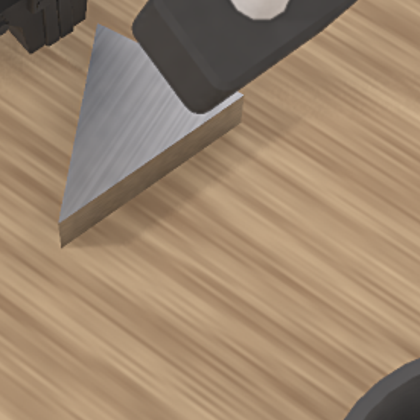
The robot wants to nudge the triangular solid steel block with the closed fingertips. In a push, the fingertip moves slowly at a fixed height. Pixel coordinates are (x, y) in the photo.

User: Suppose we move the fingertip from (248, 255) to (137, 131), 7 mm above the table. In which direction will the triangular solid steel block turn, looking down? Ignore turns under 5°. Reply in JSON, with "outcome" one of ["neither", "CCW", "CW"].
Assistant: {"outcome": "neither"}
